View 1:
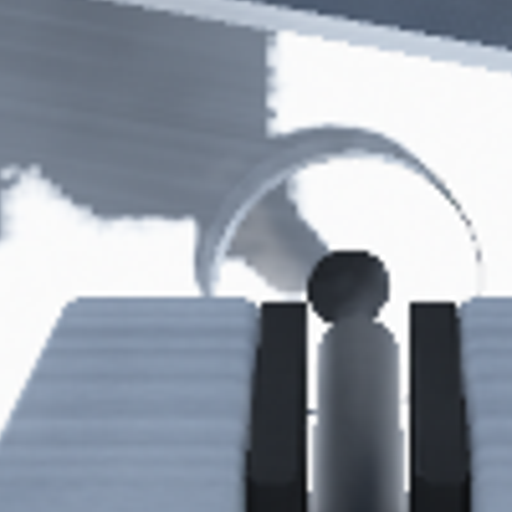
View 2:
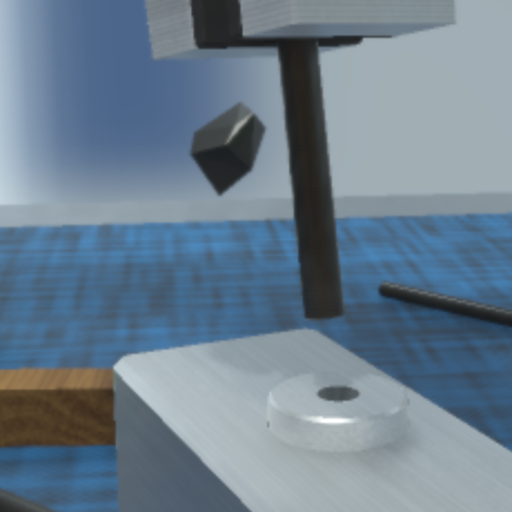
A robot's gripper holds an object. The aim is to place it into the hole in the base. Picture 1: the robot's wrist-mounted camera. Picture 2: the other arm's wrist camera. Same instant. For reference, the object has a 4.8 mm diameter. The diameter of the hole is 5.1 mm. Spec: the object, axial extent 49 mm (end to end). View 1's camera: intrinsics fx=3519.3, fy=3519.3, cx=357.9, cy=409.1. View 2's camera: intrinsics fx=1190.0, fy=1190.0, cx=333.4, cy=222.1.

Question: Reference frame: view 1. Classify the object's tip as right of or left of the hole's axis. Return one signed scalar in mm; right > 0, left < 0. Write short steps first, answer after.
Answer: Tip at (358, 354), hole at (349, 288)
Gap along the axis ≈ 9.4 mm
Pushed straight in, it lands at (328, 306)
Its miss has a component of 21.3 px left
Scale that way ≈ 16.54 px/mm
Offset = 21.3 / 16.54 = 1.3 mm
Final answer: -1.3

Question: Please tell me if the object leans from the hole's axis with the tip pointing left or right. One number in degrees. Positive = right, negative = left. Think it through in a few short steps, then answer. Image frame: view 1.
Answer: Tip at (358, 354)
20 mm back along its center line: (358, 465)
If it were straight, that would be at (433, 473)
The difference has a component of 73.4 px left
At about 18.99 px/mm, that's 73.4 / 18.99 = 3.9 mm
Its rear end leans asin(3.9 / 20) = 11° that way, so its tip points right
Final answer: 11

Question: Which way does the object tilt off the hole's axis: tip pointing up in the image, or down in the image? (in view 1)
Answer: Down

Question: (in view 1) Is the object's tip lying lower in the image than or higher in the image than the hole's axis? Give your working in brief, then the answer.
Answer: Tip at (358, 354), hole at (349, 288)
Gap along the axis ≈ 9.4 mm
Pushed straight in, it lands at (328, 306)
Its miss has a component of 16.6 px down in the image
Scale that way ≈ 16.06 px/mm
Offset = 16.6 / 16.06 = 1.0 mm
Final answer: Lower
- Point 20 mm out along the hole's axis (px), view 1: (419, 395)
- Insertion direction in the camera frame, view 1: [-0.19, -0.32, 0.93]
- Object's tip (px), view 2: (324, 317)
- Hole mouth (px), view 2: (338, 393)
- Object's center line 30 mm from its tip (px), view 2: (299, 61)
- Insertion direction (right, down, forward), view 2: [0.00, 0.98, 0.22]
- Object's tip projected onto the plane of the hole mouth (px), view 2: (324, 392)
